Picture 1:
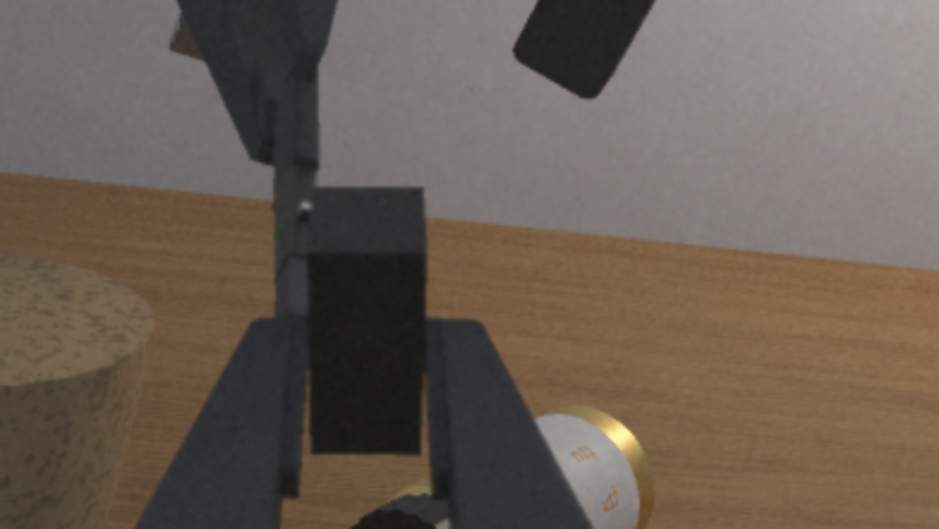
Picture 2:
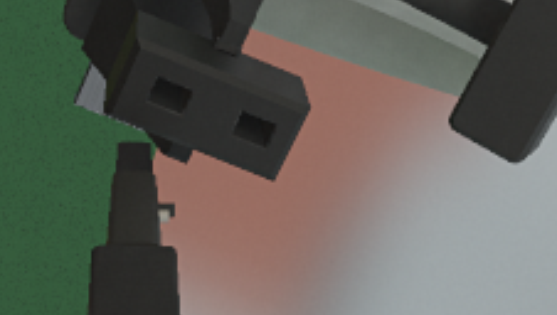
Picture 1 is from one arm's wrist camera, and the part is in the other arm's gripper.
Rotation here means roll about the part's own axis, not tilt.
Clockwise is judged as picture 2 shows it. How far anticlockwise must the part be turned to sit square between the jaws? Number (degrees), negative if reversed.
0.0
